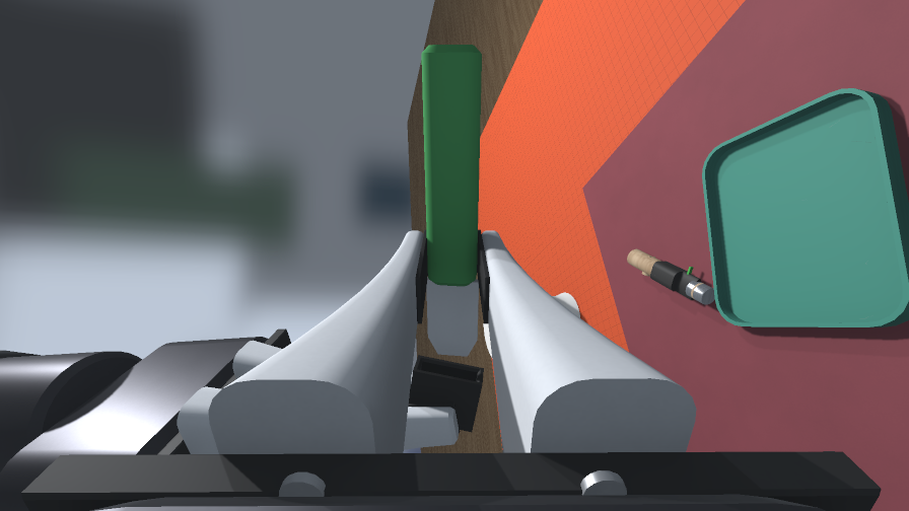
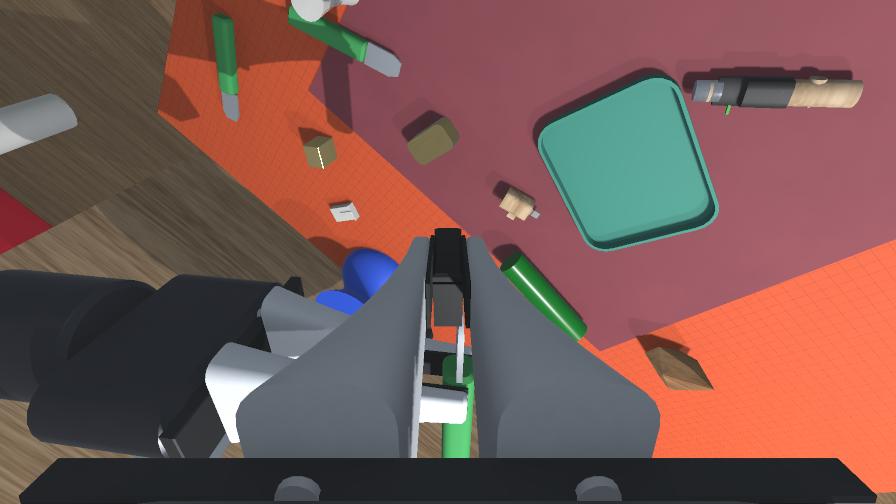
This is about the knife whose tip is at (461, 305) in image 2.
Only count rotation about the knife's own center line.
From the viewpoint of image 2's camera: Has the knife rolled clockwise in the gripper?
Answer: No
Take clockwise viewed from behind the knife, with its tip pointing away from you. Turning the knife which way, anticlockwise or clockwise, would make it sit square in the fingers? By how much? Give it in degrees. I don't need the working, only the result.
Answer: 7° anticlockwise
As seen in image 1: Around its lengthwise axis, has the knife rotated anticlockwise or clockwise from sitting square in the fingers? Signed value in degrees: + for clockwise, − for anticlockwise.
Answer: 7
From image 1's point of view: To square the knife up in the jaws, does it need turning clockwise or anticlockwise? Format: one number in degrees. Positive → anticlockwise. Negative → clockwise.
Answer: 7
